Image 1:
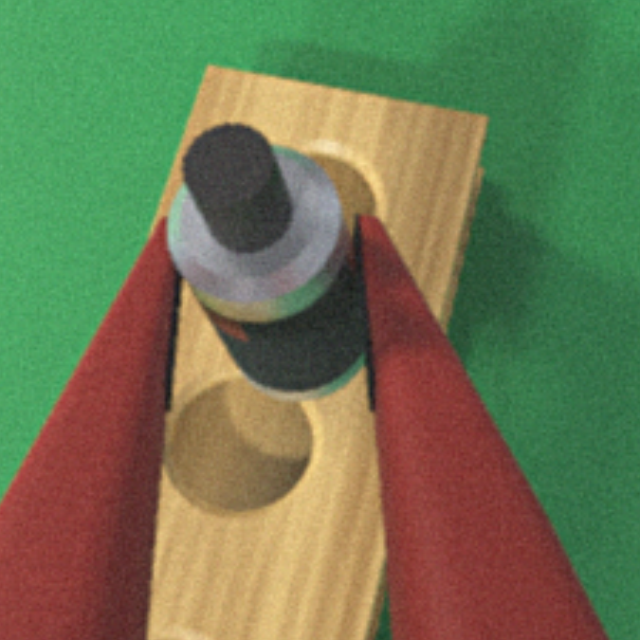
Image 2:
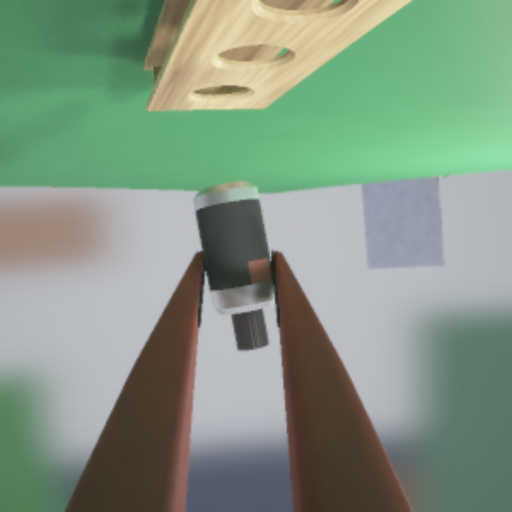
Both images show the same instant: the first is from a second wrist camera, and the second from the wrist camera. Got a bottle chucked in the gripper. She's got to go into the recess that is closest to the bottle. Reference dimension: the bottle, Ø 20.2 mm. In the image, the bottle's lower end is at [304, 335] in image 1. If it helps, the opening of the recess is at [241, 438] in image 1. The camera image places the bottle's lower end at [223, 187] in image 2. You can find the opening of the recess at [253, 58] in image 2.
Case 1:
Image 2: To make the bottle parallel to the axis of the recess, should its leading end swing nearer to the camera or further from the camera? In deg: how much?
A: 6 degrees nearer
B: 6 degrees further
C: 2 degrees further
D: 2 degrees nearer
D
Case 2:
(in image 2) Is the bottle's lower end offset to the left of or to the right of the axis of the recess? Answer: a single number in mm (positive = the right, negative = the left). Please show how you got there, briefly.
Leading end at [223, 187], recess at [253, 58]
Gap along the axis ≈ 41.0 mm
Pushed straight in, it lands at [214, 61]
Its miss has a component of 39.1 px to the left
Scale that way ≈ 3.13 px/mm
Offset = 39.1 / 3.13 = 12.5 mm
Answer: -12.5
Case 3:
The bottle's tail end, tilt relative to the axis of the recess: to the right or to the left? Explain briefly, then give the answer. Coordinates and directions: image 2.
Leading end at [223, 187]
50 mm back along its center line: [253, 345]
If it were straight, that would be at [236, 346]
The difference has a component of 17.0 px to the right
At about 3.19 px/mm, that's 17.0 / 3.19 = 5.3 mm
Its tail end leans asin(5.3 / 50) = 6° that way, so its leading end points to the left
Answer: Right
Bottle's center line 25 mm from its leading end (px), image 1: [271, 261]
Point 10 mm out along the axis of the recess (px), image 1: [235, 416]
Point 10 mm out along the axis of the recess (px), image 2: [256, 88]
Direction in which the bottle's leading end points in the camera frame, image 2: [-0.18, -0.98, 0.00]
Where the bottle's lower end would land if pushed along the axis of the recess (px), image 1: [318, 437]
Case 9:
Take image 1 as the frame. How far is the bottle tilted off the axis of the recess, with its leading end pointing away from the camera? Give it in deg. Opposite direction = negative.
1
